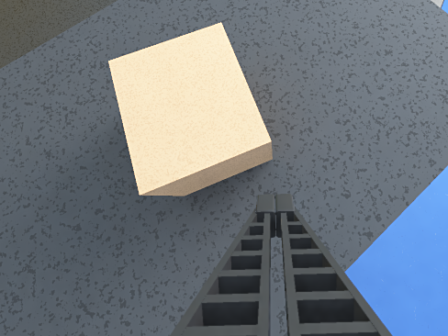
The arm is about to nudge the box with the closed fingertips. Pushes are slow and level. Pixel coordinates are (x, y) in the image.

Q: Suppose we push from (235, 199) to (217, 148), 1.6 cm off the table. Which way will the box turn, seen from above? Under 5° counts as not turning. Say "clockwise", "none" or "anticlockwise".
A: none
